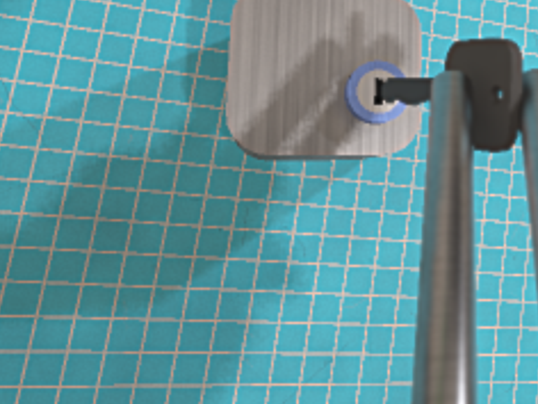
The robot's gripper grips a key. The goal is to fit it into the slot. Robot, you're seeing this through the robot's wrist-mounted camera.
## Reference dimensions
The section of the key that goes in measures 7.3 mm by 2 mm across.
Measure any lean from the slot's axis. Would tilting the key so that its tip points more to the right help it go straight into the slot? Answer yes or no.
yes
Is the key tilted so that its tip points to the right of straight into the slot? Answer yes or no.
no
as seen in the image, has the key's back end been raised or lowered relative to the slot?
it's been lowered.
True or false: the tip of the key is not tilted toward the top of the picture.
False
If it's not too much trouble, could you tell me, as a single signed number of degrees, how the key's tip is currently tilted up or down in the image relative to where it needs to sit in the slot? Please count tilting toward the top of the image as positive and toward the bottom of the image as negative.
+7°
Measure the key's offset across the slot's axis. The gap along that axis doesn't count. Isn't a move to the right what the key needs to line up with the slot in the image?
Yes
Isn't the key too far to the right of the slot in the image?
No
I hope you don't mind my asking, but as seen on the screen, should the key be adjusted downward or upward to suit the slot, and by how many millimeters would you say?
Upward, 2.9 mm
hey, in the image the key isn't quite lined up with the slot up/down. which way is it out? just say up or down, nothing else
down
